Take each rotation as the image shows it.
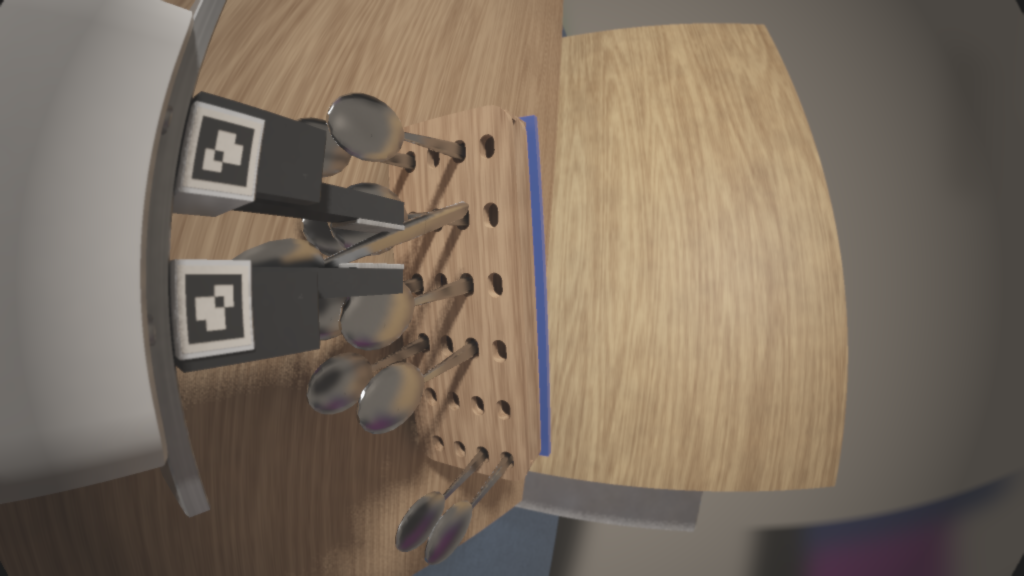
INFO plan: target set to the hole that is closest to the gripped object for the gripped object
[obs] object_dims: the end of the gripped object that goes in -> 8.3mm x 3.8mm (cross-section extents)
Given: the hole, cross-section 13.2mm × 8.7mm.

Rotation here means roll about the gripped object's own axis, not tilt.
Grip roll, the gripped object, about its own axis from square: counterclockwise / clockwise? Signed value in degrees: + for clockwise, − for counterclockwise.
+31.4
